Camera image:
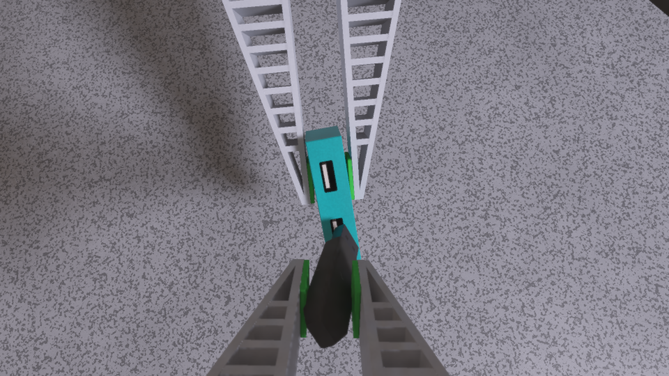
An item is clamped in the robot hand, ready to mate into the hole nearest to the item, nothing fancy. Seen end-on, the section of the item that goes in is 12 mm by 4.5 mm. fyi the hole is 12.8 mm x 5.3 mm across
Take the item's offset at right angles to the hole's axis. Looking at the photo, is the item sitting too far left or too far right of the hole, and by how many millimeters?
Too far right, 3.0 mm
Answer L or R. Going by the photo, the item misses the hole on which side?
R
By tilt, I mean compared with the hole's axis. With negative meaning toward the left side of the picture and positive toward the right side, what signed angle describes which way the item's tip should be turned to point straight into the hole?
-14°
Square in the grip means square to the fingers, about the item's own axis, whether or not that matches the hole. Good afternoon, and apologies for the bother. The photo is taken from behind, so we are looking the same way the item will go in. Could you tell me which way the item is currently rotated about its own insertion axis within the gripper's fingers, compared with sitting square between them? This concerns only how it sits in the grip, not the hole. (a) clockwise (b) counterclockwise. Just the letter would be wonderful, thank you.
b
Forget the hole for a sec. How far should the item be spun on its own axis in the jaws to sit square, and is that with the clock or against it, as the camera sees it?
30 degrees with the clock
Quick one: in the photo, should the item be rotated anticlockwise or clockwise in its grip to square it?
It should be rotated clockwise in its grip.
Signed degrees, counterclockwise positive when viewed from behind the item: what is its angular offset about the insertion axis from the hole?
+20
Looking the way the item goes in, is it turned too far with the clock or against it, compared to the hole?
Against it
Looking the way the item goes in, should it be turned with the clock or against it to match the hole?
With it
